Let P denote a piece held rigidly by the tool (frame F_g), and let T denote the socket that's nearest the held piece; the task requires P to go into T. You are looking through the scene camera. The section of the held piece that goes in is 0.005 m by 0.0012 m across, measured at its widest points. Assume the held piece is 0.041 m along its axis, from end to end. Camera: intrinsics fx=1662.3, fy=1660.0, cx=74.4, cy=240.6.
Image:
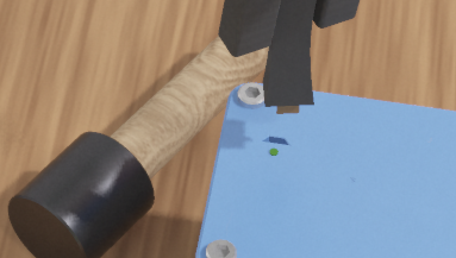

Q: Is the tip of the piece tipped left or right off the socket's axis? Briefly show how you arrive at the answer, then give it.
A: Tip at (287, 111)
30 mm back along its center line: (291, 10)
If it were straight, that would be at (299, 17)
The difference has a component of 9.1 px left
At about 4.84 px/mm, that's 9.1 / 4.84 = 1.9 mm
Its back end leans asin(1.9 / 30) = 4° that way, so its tip points right
Final answer: right
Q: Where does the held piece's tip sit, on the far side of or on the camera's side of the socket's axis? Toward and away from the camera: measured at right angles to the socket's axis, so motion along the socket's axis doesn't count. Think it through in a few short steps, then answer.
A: Tip at (287, 111), socket at (276, 139)
Gap along the axis ≈ 11.7 mm
Pushed straight in, it lands at (283, 145)
Its miss has a component of 4.7 px towards the camera
Scale that way ≈ 3.36 px/mm
Offset = 4.7 / 3.36 = 1.4 mm
Final answer: camera's side
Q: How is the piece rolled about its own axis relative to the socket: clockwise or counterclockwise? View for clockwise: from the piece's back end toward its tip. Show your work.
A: Across its tip, its midline runs from (276, 112) to (298, 111)
Matched to the socket, that would run from (276, 110) to (298, 112)
So it's rolled about 11° counterclockwise
Final answer: counterclockwise
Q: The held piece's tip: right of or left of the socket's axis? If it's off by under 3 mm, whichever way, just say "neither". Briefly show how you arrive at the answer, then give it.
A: Tip at (287, 111), socket at (276, 139)
Gap along the axis ≈ 11.7 mm
Pushed straight in, it lands at (283, 145)
Its miss has a component of 7.9 px right
Scale that way ≈ 4.41 px/mm
Offset = 7.9 / 4.41 = 1.8 mm
Final answer: neither
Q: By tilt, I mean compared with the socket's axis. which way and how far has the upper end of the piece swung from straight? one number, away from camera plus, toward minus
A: +4°
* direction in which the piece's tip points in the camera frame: [0.07, 0.65, 0.76]
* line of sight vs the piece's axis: 45 deg
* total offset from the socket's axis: 2.3 mm
